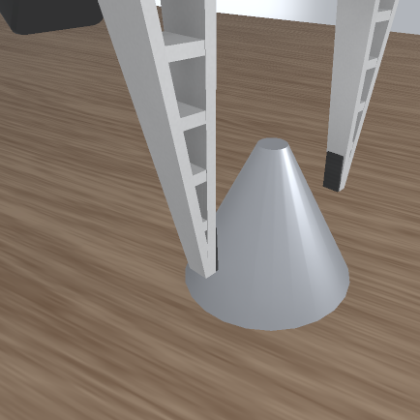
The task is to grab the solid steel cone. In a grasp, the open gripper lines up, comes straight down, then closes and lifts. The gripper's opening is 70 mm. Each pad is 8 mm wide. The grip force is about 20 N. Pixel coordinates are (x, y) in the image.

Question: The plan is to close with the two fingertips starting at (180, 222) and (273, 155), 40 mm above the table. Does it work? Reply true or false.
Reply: false
